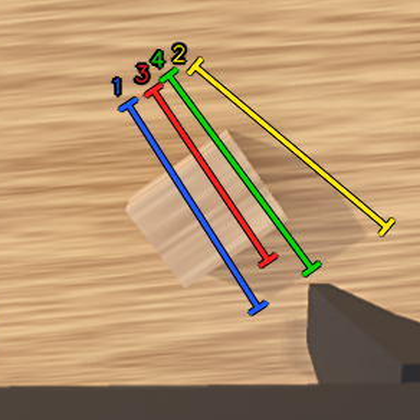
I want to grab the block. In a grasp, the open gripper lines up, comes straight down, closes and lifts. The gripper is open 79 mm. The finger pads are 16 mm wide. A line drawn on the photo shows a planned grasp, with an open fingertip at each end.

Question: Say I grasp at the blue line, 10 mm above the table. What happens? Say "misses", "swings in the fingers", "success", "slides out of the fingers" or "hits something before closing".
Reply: success
